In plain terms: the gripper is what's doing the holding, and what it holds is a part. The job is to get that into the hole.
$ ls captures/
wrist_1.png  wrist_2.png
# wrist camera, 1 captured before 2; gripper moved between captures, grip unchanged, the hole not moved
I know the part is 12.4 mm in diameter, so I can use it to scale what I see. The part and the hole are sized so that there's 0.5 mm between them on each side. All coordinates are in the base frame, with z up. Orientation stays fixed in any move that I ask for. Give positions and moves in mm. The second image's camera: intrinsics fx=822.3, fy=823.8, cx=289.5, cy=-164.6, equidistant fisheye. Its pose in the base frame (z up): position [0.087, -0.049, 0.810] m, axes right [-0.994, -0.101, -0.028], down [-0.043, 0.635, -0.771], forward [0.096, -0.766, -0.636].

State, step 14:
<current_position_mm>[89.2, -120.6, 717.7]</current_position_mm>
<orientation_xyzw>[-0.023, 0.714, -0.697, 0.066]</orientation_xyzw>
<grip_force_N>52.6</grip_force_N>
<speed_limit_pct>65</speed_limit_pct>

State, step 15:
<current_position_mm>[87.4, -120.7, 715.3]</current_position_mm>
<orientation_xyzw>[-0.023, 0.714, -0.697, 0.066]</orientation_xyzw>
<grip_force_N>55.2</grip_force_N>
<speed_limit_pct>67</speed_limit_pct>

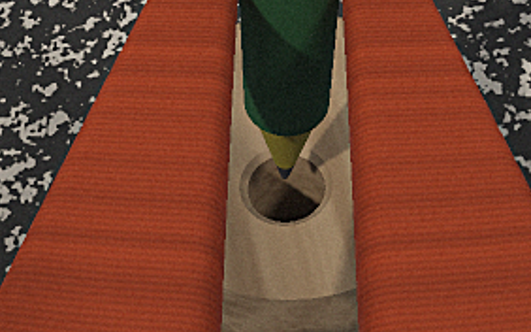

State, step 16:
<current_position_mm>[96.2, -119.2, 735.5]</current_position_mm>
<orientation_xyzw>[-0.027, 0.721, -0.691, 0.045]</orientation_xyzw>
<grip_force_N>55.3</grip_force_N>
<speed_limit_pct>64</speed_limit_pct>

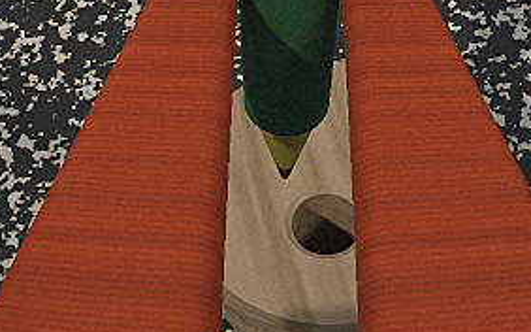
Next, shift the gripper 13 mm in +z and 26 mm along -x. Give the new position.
[70.2, -119.2, 748.5]
